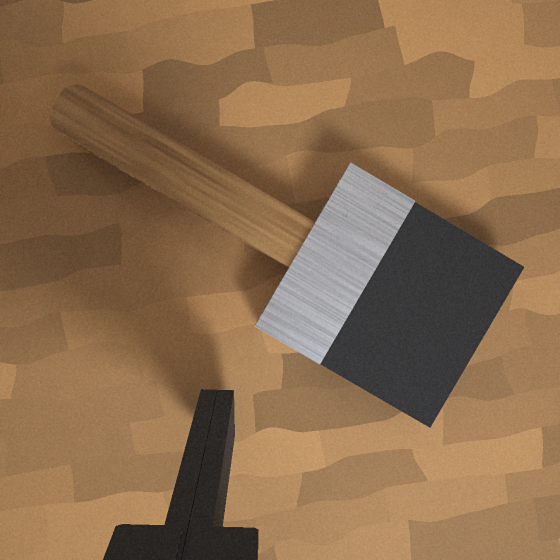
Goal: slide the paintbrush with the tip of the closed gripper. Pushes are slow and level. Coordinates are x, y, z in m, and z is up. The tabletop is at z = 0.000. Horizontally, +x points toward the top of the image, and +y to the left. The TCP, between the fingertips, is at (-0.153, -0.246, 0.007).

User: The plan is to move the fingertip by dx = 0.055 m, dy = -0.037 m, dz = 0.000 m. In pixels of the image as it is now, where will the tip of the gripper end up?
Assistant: (322, 260)

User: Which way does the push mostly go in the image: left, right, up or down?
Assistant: up

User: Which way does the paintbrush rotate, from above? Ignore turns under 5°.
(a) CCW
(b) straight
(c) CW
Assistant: b

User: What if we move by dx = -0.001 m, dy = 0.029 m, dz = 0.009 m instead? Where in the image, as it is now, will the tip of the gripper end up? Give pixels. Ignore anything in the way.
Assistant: (127, 427)

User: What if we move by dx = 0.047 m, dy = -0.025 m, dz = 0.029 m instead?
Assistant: (293, 284)

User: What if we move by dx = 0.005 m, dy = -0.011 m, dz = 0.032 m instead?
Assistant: (241, 440)

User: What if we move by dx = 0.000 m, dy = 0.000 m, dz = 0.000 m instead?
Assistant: (218, 413)
